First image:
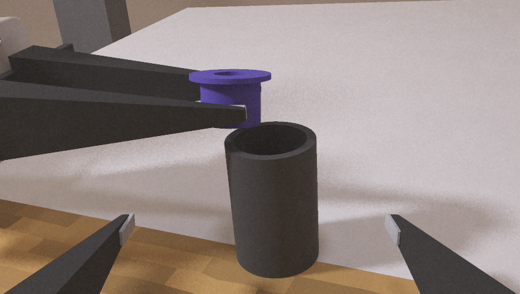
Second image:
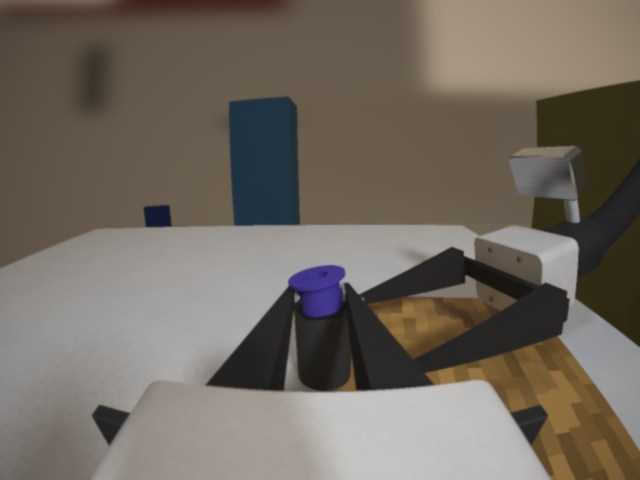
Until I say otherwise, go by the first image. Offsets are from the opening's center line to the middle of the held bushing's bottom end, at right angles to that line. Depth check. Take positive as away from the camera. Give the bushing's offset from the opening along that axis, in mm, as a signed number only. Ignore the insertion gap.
+4.0
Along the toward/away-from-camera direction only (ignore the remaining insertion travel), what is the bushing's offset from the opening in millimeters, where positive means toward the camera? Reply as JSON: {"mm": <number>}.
{"mm": -4.0}
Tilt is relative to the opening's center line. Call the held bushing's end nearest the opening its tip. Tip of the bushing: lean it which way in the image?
Right
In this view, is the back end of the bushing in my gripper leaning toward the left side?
No
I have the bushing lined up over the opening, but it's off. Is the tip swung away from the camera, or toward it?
Toward the camera.
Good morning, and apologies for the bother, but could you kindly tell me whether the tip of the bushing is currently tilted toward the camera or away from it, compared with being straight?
Toward
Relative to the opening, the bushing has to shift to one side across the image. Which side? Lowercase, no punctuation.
right
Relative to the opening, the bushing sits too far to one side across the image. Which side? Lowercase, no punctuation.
left
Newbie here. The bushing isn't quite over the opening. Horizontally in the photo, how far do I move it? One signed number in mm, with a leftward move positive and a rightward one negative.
-15.1 mm
